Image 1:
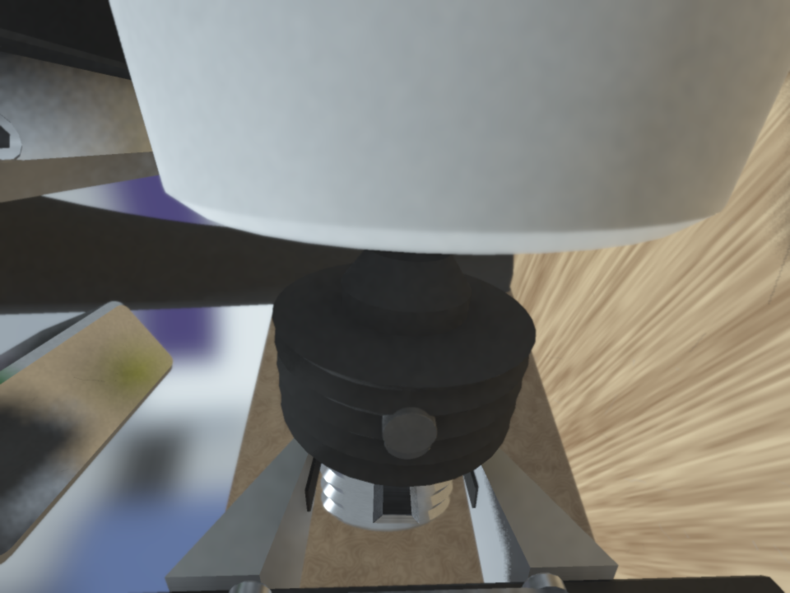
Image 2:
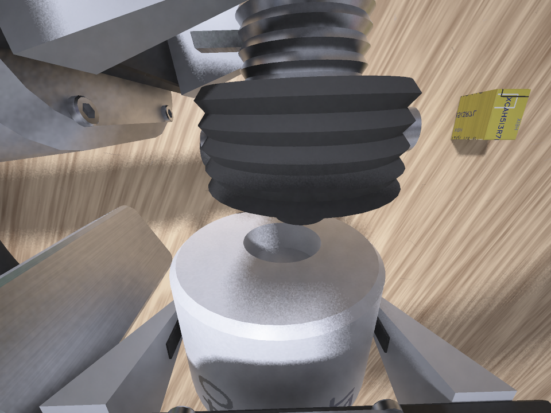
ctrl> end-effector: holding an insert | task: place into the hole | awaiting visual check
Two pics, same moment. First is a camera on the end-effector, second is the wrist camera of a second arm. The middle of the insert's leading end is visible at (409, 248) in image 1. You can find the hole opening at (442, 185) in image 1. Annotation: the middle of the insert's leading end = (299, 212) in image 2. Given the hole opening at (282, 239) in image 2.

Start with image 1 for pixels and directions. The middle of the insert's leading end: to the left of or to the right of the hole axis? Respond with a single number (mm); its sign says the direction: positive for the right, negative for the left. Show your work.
Tip at (409, 248), hole at (442, 185)
Gap along the axis ≈ 12.0 mm
Pushed straight in, it lands at (412, 181)
Its miss has a component of 30.6 px to the left
Scale that way ≈ 6.05 px/mm
Offset = 30.6 / 6.05 = 5.1 mm
=> -5.1

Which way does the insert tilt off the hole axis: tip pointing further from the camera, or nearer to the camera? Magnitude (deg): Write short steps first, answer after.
Tip at (409, 248)
50 mm back along its center line: (391, 437)
If it were straight, that would be at (402, 433)
The difference has a component of 4.9 px nearer to the camera
At about 3.25 px/mm, that's 4.9 / 3.25 = 1.5 mm
Its tail end leans asin(1.5 / 50) = 2° that way, so its tip points further from the camera
=> further, 2°

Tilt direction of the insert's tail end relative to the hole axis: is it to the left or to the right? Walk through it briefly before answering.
Tip at (409, 248)
50 mm back along its center line: (391, 437)
If it were straight, that would be at (402, 433)
The difference has a component of 10.4 px to the left
At about 3.89 px/mm, that's 10.4 / 3.89 = 2.7 mm
Its tail end leans asin(2.7 / 50) = 3° that way, so its tip points to the right
=> left

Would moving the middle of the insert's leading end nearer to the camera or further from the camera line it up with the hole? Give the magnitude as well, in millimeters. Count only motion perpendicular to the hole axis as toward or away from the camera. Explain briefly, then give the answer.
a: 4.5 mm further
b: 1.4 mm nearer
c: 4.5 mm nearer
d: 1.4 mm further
Image 1: tip at (409, 248), hole at (442, 185)
Image 2: tip at (299, 212), hole at (282, 239)
Let g be the gap along the axis, d the offset away from image 1's camera, and s the offset to the right in image 1
s ≈ -5.1 mm
In image 1 it looks 11.4 mm out along the axis: 0.99 g - 0.13 d - 0.01 s = 11.4
In image 2 it looks 5.3 mm across the axis (right is positive): 0.98 d - 0.18 s = 5.3
Solving: g = 12.1 mm, d = 4.5 mm
=> c
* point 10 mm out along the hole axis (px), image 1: (437, 246)
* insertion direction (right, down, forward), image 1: [0.02, -0.89, -0.45]
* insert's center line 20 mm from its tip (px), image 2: (300, 146)
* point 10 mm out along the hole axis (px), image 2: (282, 213)
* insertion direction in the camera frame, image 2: [0.01, 0.93, 0.37]
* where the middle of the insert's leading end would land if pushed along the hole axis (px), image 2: (298, 246)

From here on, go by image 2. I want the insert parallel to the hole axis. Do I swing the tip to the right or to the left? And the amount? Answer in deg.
left, 1°

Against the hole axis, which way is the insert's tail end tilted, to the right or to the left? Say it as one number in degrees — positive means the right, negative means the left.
-1
